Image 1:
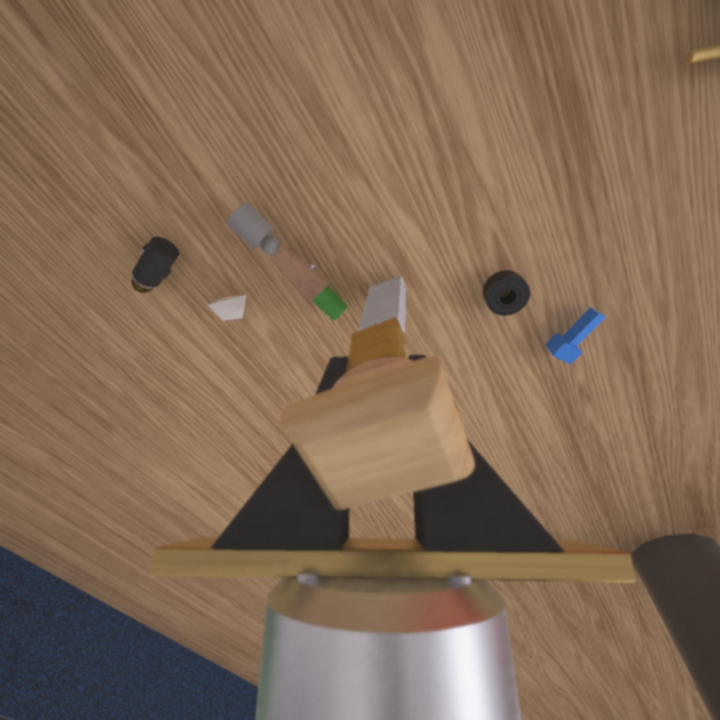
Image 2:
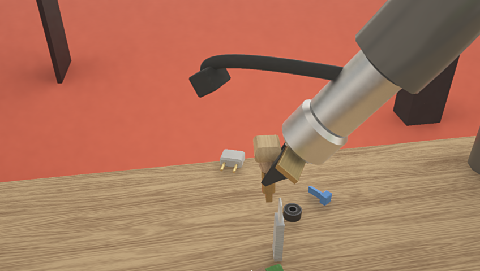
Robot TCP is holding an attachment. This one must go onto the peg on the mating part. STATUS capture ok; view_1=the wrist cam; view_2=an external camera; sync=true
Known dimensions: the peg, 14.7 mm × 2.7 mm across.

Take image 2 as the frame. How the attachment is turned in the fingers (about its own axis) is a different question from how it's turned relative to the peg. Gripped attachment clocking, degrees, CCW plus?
+20°
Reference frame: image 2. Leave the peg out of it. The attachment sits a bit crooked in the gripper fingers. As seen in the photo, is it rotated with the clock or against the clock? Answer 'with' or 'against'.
against
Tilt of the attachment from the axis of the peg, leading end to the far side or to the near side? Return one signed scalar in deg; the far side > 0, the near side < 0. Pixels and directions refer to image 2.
-6
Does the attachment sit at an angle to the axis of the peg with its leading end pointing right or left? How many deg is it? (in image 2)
4 deg right
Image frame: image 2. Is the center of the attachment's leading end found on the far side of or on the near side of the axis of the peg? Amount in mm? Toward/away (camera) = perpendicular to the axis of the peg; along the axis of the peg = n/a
3.7 mm to the far side
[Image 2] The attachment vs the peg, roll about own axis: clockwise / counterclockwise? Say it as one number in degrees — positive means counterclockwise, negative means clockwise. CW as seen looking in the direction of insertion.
-1
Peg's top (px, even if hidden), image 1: [377, 359]
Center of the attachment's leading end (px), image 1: [377, 332]
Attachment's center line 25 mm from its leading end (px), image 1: [378, 361]
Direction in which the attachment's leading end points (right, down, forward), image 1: [0.04, -0.46, 0.89]
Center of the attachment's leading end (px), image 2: [268, 197]
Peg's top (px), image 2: [280, 201]
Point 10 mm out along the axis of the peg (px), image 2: [281, 194]
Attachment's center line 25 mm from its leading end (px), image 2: [268, 178]
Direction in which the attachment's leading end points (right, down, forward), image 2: [0.05, 0.89, 0.45]
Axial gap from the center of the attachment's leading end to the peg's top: 1.8 mm
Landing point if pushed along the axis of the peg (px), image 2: [268, 198]
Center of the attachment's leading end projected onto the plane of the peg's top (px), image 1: [377, 330]
